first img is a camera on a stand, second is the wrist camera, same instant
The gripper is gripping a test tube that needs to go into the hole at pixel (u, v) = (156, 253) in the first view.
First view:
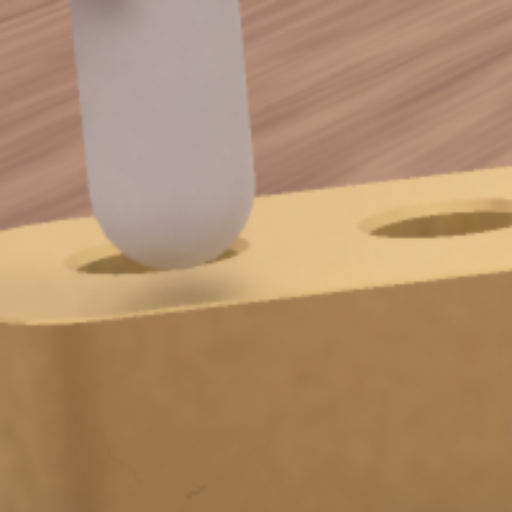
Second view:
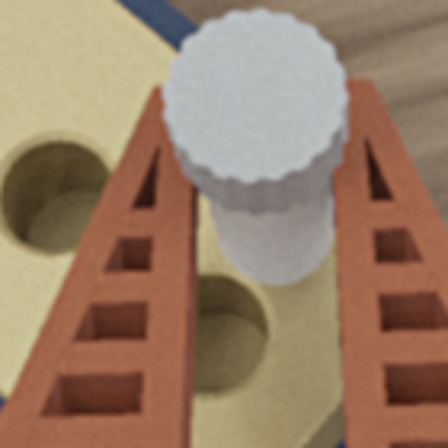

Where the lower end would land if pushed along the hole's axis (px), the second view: (278, 243)
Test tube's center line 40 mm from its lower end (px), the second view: (259, 122)
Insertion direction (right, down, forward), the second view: [0.03, 0.45, 0.89]
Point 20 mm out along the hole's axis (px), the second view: (194, 285)
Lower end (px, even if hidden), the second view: (277, 241)
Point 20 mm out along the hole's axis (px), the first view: (131, 17)
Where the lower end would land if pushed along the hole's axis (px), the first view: (181, 281)
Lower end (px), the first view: (179, 267)
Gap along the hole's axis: 0.0012 m
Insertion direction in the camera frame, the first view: [0.09, 0.95, 0.31]
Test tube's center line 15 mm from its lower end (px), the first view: (162, 83)
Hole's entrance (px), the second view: (207, 330)
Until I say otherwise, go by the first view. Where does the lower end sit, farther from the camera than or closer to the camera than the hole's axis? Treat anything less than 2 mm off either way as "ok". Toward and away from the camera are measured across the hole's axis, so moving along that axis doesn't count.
Closer
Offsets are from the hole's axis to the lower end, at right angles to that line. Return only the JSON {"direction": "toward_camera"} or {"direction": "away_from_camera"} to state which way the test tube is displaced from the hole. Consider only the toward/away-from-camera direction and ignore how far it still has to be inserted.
{"direction": "toward_camera"}
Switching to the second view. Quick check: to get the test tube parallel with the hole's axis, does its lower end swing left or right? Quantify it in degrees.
Left, 1°
